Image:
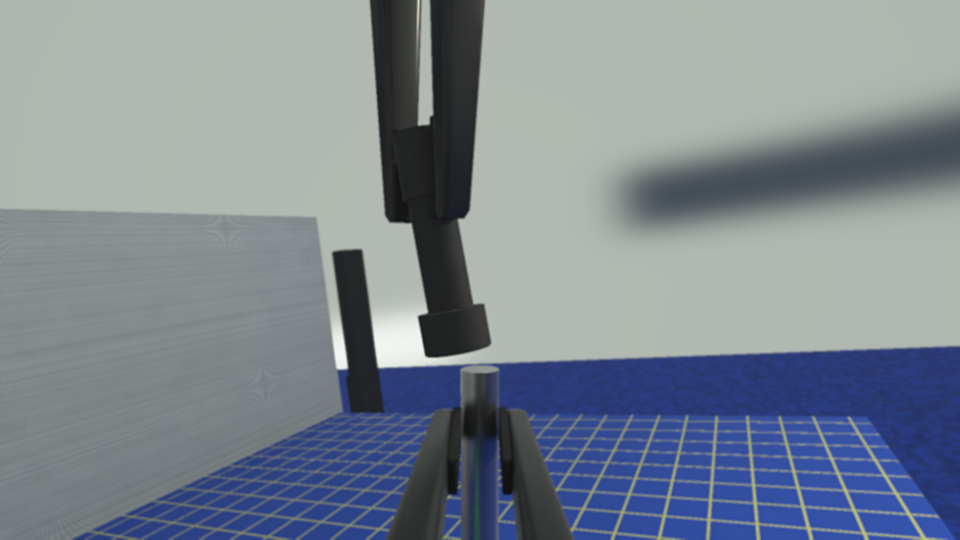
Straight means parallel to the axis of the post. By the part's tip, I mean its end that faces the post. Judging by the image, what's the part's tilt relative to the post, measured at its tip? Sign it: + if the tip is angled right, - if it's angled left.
10°
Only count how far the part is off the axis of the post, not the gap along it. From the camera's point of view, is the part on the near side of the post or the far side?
The far side.
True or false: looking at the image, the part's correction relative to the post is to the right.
True
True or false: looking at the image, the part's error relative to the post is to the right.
False
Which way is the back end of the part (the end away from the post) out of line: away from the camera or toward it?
Away from the camera
